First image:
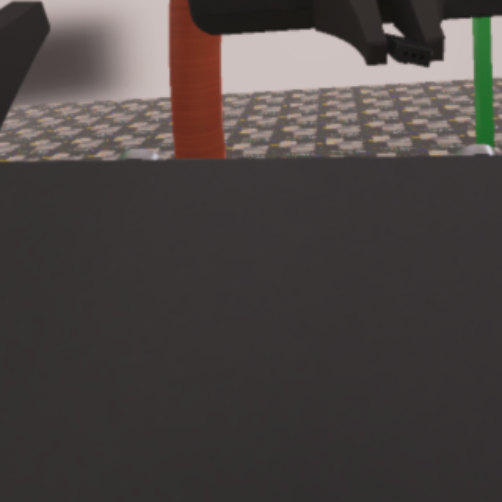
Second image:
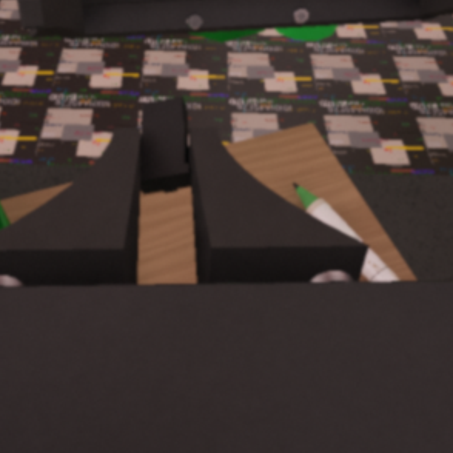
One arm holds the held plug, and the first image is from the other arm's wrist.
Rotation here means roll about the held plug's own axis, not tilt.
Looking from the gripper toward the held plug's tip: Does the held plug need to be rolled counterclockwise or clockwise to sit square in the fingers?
Clockwise
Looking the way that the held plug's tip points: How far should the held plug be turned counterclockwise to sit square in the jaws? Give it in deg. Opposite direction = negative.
-16
